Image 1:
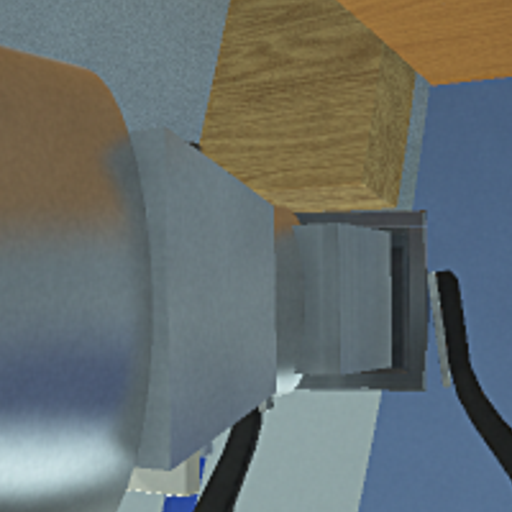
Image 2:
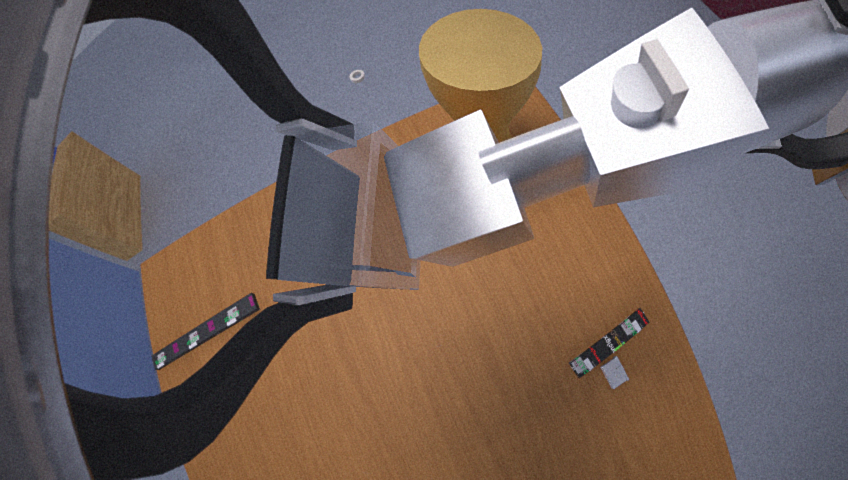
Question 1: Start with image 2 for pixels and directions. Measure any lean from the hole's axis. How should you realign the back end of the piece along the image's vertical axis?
Tilt it down
